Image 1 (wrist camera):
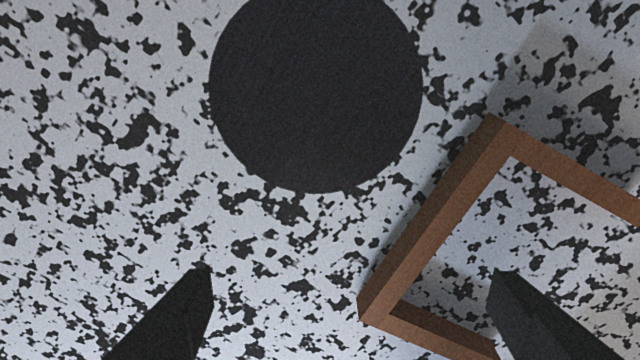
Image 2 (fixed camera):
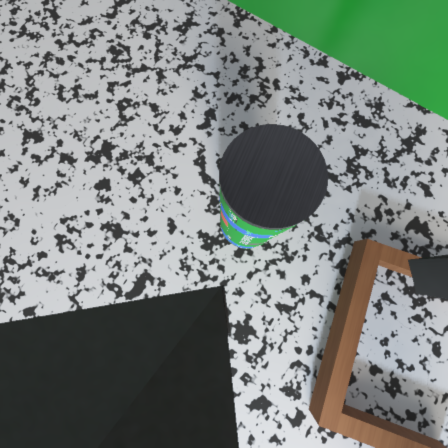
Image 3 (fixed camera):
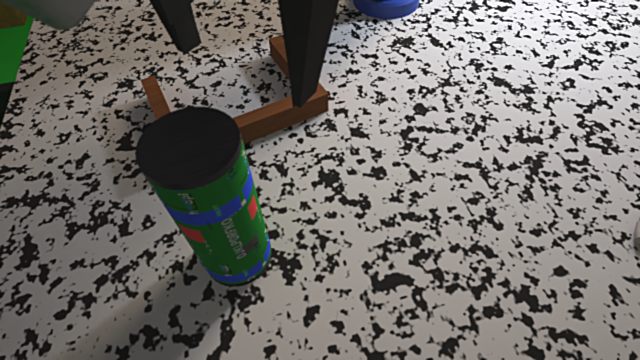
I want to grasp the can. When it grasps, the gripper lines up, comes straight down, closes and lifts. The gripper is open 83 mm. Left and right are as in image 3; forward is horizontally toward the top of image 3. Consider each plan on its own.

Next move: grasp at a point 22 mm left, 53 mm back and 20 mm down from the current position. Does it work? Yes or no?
Yes

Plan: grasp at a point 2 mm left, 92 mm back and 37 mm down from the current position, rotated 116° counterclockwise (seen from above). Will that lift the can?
No.

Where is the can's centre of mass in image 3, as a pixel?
(218, 210)
